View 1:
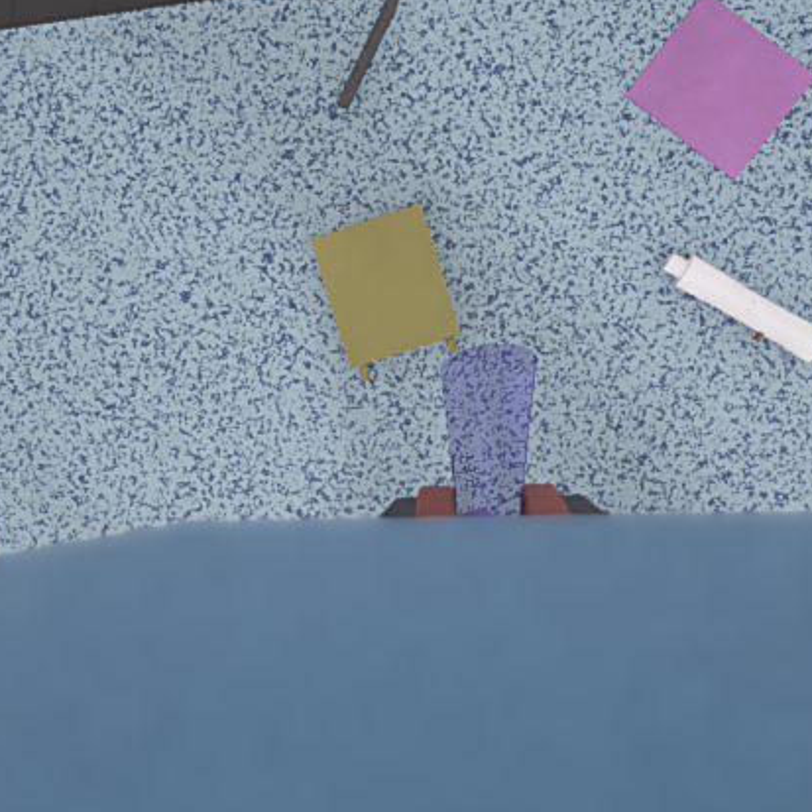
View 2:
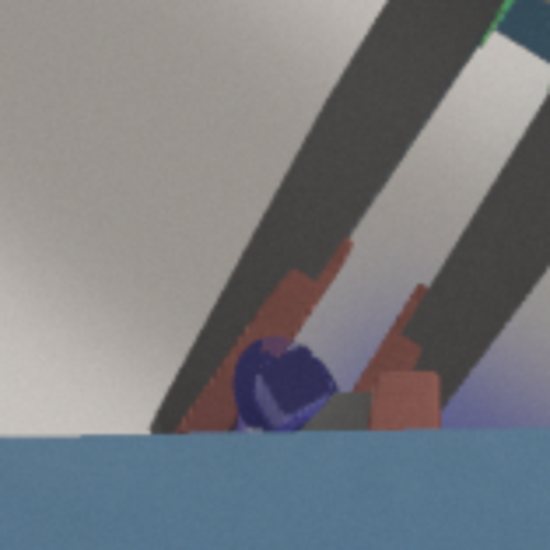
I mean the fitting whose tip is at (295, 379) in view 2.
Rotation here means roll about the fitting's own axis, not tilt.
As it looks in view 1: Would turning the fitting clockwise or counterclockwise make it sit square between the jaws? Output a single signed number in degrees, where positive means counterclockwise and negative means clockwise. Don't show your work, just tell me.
-28
